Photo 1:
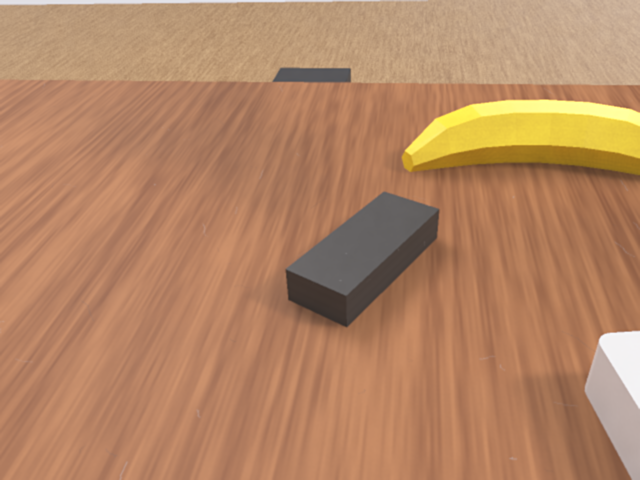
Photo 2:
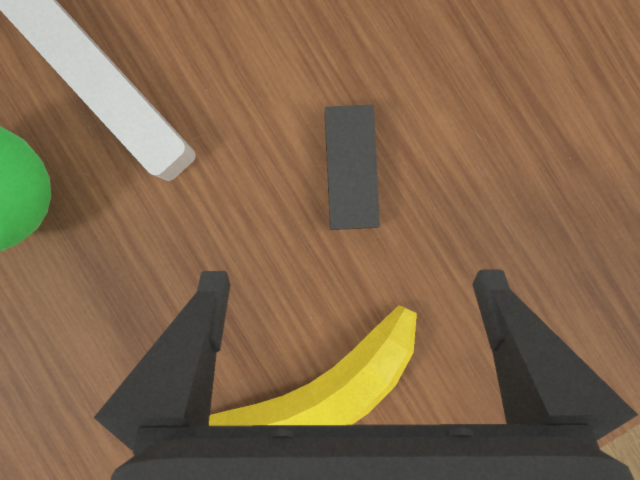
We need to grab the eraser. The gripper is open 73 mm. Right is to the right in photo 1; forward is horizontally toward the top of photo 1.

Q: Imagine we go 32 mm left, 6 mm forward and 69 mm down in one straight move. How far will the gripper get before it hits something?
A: All the way
